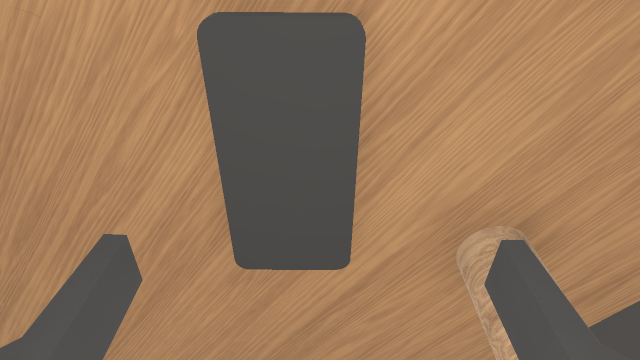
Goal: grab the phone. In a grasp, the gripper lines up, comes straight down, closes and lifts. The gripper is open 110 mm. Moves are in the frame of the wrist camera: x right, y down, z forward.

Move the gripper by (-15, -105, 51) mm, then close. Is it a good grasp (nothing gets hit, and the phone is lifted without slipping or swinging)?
No

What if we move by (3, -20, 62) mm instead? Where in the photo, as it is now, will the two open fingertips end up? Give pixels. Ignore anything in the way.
(206, 189) and (438, 193)
